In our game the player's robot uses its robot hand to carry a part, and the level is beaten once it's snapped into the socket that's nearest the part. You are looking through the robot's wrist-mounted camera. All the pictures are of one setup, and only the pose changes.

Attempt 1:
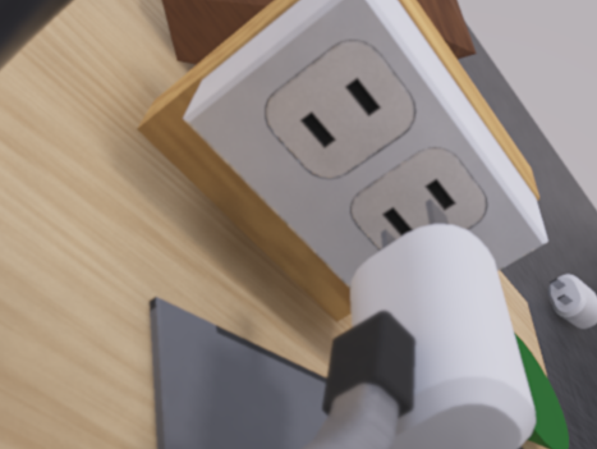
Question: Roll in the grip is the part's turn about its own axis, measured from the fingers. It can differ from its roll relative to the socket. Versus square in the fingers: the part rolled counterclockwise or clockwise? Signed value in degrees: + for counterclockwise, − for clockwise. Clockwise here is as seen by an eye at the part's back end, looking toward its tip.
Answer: 0

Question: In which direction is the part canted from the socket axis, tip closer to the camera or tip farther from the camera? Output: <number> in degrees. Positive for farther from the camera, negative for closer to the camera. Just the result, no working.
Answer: -5

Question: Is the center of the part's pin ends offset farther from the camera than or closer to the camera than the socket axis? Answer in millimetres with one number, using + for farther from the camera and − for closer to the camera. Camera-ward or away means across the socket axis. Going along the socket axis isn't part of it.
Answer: -2

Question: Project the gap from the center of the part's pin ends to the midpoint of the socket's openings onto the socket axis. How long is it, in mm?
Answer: 11 mm

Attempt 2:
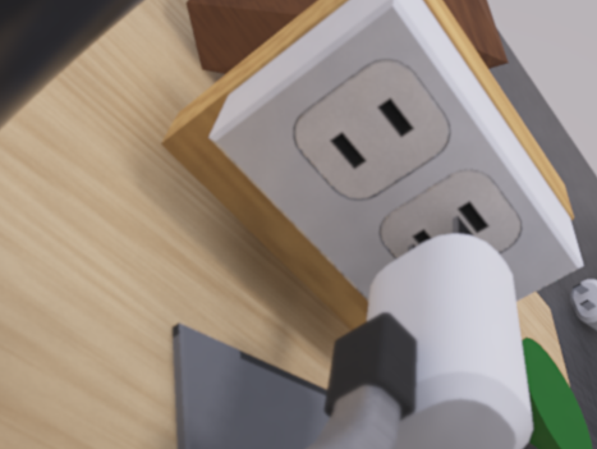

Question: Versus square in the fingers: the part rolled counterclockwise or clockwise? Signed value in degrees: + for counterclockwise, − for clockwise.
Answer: 0

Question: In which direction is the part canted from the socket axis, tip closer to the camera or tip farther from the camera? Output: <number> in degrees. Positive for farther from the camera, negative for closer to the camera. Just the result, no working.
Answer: 1

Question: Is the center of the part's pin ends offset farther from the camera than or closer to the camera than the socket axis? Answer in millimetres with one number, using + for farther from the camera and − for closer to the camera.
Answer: 1

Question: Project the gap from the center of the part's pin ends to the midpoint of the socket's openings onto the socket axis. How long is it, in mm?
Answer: 1 mm

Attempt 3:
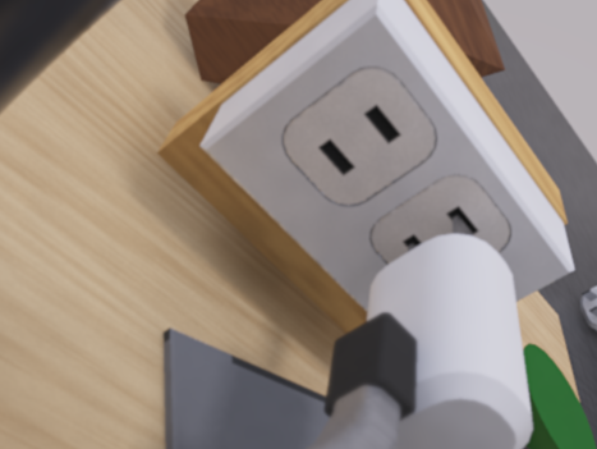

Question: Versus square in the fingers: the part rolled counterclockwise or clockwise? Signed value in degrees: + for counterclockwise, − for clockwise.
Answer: 0

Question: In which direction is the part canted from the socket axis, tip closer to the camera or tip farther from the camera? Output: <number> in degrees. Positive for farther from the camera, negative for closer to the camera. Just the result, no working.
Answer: 0

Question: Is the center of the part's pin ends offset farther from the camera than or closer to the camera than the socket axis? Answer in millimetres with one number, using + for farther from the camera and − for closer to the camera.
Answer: 0

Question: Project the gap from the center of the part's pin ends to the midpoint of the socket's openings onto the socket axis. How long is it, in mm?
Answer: 1 mm

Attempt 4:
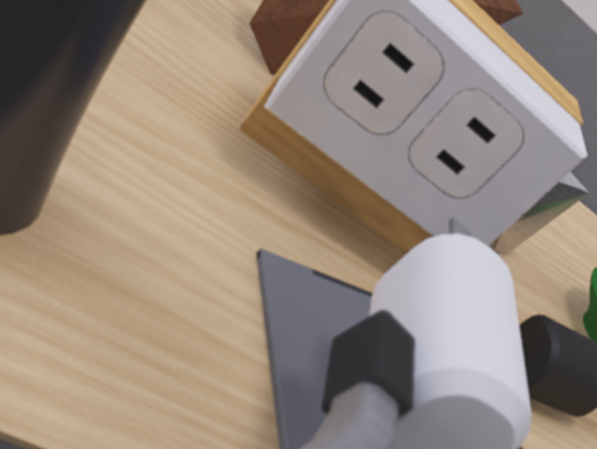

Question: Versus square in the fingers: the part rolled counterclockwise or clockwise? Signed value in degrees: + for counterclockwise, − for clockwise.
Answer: 10

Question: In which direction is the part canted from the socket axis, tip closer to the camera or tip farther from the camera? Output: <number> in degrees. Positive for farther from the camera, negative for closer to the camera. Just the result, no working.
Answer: 0

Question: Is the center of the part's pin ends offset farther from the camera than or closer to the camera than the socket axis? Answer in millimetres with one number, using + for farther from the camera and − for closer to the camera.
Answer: 2

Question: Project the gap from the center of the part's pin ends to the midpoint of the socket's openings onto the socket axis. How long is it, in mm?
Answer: 47 mm

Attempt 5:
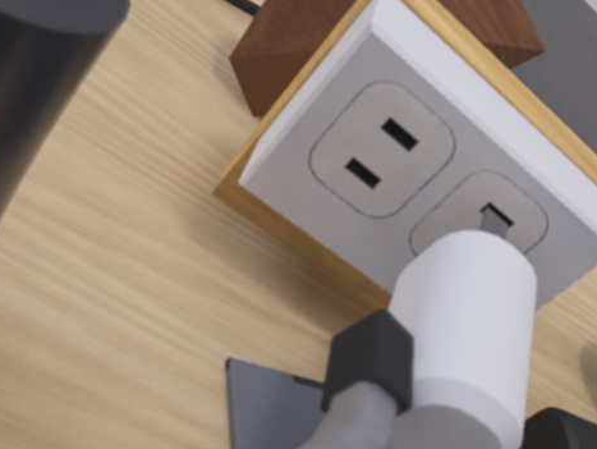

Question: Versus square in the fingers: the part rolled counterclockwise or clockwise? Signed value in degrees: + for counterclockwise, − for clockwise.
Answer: 12

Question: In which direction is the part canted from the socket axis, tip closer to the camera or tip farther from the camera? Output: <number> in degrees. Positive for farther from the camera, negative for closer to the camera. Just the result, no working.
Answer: -2

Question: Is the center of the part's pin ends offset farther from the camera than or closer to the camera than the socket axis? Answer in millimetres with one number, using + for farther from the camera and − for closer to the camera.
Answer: -2

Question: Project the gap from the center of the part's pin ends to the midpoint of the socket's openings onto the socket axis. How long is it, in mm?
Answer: 3 mm

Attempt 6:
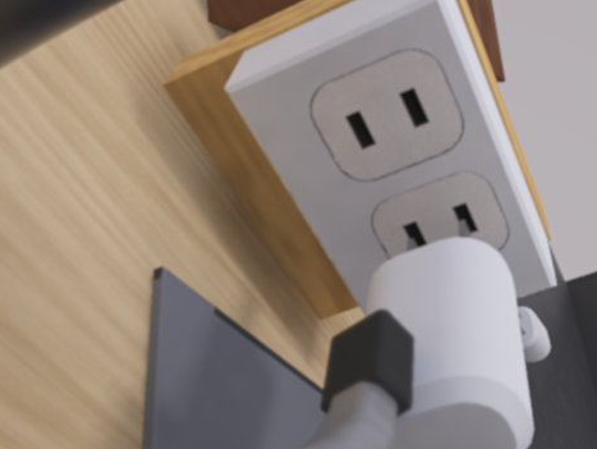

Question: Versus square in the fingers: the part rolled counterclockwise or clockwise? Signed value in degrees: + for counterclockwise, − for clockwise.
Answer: -13

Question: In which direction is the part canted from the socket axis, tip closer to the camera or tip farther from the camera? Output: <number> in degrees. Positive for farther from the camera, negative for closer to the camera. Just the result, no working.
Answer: 0

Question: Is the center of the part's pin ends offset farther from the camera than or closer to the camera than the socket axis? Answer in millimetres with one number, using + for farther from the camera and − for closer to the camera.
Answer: 0

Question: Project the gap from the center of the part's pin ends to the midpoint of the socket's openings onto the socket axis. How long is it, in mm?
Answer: 5 mm

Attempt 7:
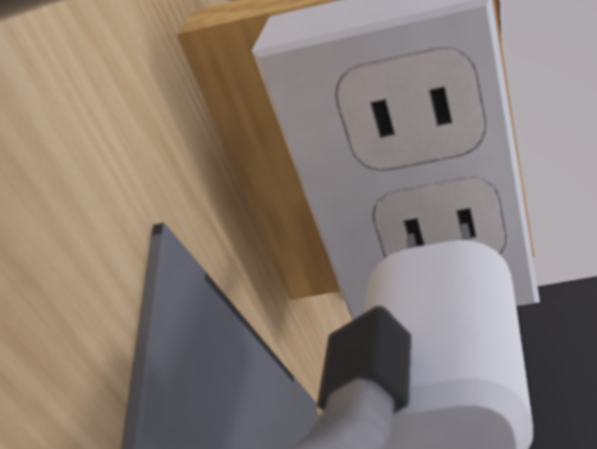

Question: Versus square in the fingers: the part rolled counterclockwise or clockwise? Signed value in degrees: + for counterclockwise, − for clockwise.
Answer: -24

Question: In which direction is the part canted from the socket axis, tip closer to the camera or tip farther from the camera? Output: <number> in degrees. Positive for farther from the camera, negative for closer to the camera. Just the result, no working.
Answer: 0

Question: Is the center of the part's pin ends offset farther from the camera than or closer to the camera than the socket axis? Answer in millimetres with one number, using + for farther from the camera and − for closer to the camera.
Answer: 0

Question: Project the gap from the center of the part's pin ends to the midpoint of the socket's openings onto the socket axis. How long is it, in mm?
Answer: 5 mm

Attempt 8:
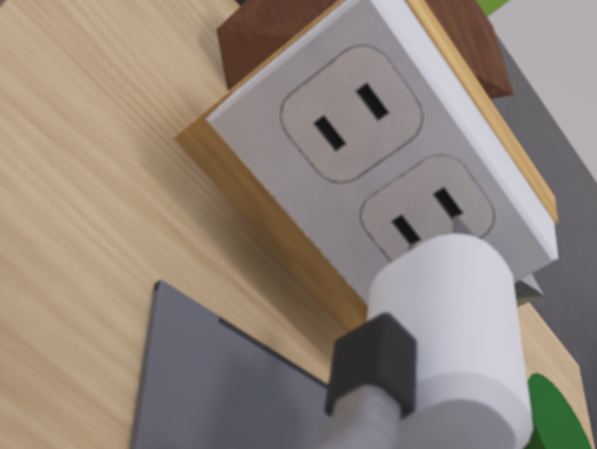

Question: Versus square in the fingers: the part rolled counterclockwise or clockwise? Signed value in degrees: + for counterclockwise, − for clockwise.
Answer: 0

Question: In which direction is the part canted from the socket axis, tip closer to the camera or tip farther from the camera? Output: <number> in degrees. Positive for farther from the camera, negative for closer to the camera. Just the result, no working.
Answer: -6

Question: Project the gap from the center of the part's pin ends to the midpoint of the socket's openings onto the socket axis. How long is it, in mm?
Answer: 11 mm
